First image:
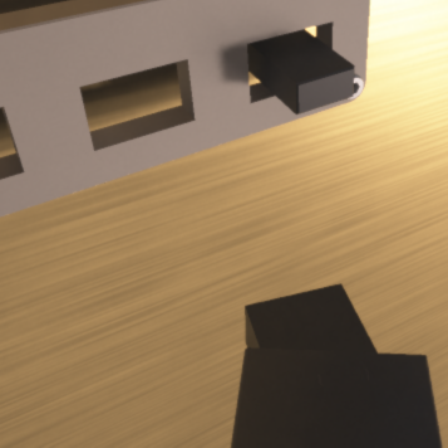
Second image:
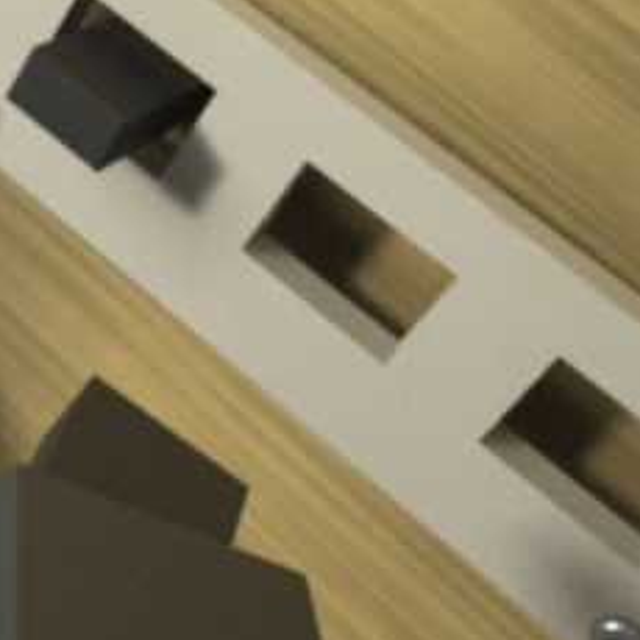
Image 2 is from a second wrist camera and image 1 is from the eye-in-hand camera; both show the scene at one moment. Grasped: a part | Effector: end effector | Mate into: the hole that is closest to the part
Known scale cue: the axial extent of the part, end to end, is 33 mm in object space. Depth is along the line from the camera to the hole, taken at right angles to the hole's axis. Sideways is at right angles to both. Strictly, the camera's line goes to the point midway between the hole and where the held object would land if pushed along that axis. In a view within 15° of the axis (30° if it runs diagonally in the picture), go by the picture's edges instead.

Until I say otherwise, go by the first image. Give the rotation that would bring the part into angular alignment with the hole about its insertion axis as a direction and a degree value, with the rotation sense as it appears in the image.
anticlockwise 3 deg

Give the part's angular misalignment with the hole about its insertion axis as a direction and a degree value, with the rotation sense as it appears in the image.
clockwise 3 deg

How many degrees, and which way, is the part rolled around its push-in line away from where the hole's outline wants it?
3° clockwise.

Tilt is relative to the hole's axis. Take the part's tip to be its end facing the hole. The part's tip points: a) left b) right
b

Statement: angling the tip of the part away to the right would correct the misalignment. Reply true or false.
false

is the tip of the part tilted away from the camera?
yes

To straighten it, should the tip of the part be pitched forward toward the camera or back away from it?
The tip should be pitched forward toward the camera.

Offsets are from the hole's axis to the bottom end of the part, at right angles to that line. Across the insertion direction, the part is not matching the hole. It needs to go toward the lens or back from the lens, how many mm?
Toward the lens, 5.0 mm.
